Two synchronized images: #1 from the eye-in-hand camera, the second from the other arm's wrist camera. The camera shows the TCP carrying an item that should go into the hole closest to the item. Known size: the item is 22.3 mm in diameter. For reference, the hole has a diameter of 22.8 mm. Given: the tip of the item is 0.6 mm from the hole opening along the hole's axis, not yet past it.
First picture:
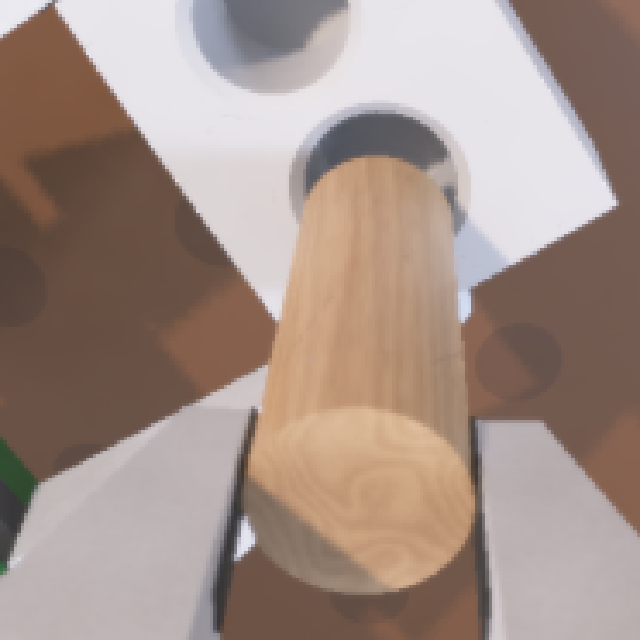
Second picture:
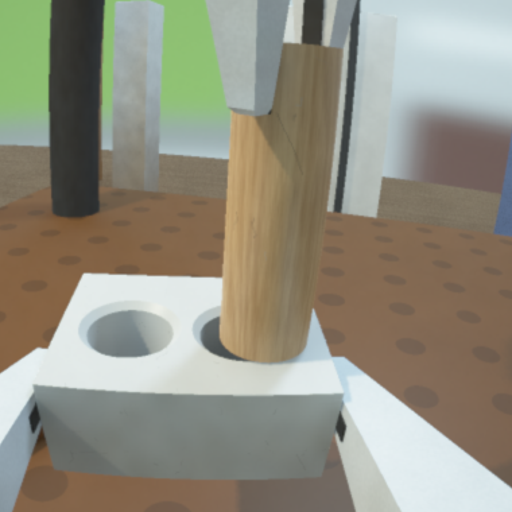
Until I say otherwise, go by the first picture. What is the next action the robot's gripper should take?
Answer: Shift the item 5.8 mm toward the viewer. Then push it straight in.
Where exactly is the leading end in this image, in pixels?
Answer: [376, 227]
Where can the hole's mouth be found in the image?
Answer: [380, 189]
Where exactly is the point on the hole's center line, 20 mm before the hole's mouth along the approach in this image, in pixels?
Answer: [375, 244]
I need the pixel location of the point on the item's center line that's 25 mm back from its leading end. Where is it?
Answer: [371, 302]
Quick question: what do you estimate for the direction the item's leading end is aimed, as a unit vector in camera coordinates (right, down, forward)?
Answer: [-0.03, -0.31, 0.95]
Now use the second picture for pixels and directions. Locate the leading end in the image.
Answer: [263, 335]
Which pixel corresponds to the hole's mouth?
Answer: [244, 329]
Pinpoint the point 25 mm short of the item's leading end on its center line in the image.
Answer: [273, 244]
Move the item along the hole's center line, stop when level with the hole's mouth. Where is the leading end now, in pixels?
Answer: [263, 337]
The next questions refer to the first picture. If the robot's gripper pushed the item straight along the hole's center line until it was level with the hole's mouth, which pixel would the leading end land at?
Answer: [377, 226]
